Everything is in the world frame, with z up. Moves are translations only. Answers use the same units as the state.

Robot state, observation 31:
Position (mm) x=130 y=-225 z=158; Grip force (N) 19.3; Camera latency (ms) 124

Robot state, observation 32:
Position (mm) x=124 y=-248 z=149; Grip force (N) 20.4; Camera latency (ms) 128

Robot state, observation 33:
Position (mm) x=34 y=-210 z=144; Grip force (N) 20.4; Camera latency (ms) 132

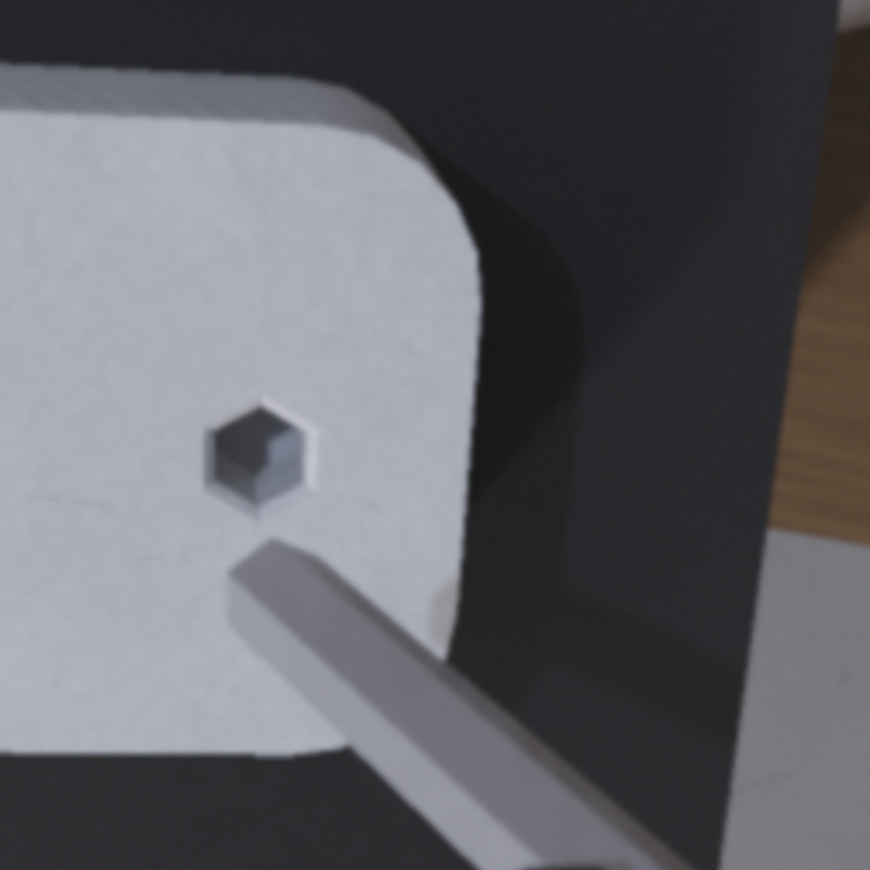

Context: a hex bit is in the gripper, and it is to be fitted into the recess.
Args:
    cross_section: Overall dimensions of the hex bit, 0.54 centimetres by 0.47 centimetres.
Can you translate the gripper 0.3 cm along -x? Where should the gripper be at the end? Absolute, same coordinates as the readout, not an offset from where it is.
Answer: x=31 y=-210 z=144
